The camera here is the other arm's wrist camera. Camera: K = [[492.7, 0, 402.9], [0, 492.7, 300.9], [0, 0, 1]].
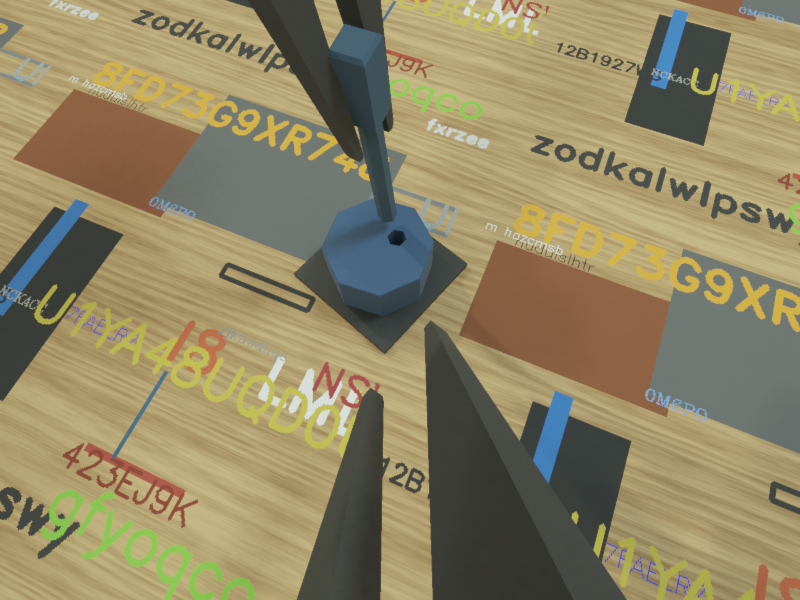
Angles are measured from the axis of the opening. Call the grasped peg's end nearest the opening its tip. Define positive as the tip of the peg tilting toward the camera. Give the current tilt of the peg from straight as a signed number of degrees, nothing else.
-3

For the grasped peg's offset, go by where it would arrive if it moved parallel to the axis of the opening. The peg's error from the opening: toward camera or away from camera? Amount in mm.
Away from camera, 6.7 mm.

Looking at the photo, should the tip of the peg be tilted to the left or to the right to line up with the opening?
To the left.

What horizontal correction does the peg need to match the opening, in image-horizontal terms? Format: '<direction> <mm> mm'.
right 3.1 mm

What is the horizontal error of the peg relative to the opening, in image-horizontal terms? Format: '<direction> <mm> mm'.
left 3.1 mm

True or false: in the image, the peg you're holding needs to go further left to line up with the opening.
False

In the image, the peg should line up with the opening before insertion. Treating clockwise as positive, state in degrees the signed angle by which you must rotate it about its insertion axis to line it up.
+18°

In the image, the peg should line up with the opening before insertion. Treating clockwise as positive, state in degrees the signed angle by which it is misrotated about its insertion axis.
-18°

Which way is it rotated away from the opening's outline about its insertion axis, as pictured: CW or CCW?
CCW
